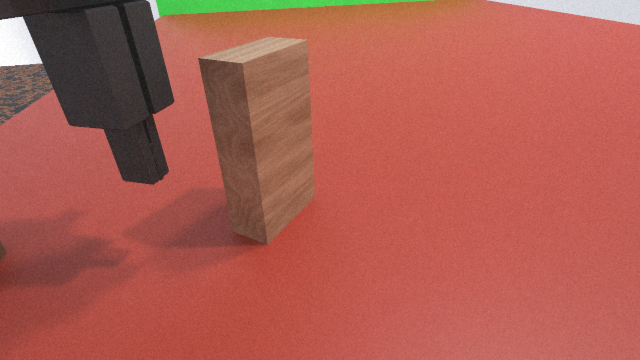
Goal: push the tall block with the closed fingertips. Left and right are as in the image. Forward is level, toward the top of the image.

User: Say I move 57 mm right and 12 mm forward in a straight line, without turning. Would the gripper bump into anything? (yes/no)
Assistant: yes
